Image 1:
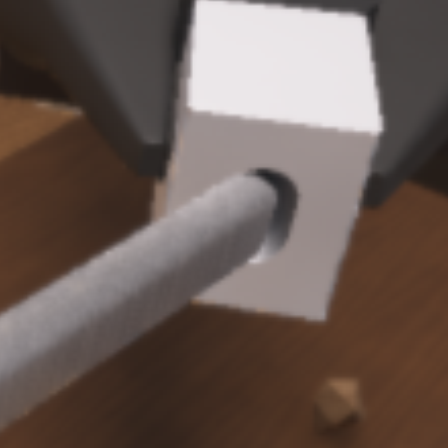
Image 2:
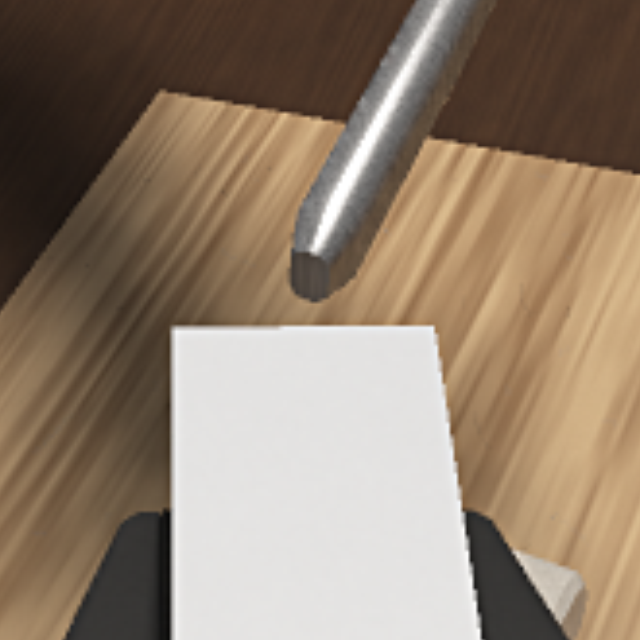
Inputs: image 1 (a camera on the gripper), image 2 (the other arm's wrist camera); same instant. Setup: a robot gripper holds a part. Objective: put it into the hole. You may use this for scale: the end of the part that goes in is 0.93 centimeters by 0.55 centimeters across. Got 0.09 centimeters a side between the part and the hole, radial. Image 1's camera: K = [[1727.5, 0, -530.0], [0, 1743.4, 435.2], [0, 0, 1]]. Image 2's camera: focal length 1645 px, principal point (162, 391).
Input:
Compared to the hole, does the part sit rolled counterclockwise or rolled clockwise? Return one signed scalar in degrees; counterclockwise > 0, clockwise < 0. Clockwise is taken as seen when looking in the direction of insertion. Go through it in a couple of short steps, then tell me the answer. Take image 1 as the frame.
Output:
Across its leading end, its midline runs from (241, 203) to (273, 212)
Matched to the hole, that would run from (241, 203) to (273, 213)
So it's rolled about 0°
Answer: 0
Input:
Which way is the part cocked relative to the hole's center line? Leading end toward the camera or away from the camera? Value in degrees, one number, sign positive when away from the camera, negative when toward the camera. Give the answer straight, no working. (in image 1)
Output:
+9
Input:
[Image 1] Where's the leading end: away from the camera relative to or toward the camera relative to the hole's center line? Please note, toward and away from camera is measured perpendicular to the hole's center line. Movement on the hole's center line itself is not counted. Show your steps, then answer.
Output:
Image 1: leading end at (257, 208), hole at (257, 216)
Image 2: leading end at (309, 277), hole at (296, 426)
Let g be the gap along the axis, d the offset away from image 1's camera, and s the offset to the right in image 1
s ≈ 0.0 mm
In image 1 it looks -0.8 mm out along the axis: 0.41 g + 0.91 d = -0.8
In image 2 it looks 11.8 mm out along the axis: 0.75 g - 0.63 d + 0.2 s = 11.8
Solving: g = 10.9 mm, d = -5.8 mm
Answer: toward
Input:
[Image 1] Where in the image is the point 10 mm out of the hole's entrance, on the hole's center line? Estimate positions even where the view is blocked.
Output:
(257, 256)
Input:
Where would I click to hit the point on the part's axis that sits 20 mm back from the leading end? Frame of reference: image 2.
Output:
(391, 123)
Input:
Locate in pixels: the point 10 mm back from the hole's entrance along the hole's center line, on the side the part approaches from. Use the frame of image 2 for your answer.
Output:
(290, 335)
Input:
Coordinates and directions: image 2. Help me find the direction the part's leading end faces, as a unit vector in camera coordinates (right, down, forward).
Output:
[-0.41, 0.71, -0.58]
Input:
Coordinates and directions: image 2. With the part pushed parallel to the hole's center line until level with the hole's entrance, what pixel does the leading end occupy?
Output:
(317, 376)
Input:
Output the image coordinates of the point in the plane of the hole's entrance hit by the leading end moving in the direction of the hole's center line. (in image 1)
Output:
(256, 166)
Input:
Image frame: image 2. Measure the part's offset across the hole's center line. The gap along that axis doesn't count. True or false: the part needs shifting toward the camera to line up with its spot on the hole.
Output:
False
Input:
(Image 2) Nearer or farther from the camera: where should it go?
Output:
farther
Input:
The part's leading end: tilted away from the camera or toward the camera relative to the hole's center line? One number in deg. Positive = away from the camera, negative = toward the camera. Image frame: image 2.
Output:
+1
